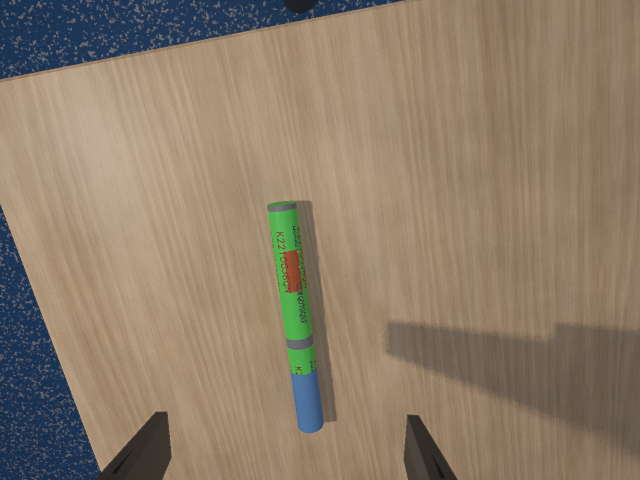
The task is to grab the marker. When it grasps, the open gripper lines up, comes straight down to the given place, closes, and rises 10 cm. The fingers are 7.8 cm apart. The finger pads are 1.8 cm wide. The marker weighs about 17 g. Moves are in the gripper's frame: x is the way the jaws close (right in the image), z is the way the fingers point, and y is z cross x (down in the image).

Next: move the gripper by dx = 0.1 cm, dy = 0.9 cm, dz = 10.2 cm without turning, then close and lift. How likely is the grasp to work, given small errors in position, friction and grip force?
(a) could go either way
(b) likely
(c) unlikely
a

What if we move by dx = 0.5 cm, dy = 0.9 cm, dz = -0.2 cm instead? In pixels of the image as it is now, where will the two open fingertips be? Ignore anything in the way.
(184, 460) and (418, 463)

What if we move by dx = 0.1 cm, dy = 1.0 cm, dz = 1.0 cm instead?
(185, 437) and (400, 440)

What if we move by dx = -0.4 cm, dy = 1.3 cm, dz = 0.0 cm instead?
(162, 466) and (392, 469)

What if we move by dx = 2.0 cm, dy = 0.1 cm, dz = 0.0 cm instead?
(229, 437) and (464, 441)

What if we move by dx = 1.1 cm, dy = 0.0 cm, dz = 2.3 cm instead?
(219, 392) and (420, 395)

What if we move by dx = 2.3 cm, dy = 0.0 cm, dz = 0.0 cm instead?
(238, 435) and (473, 438)
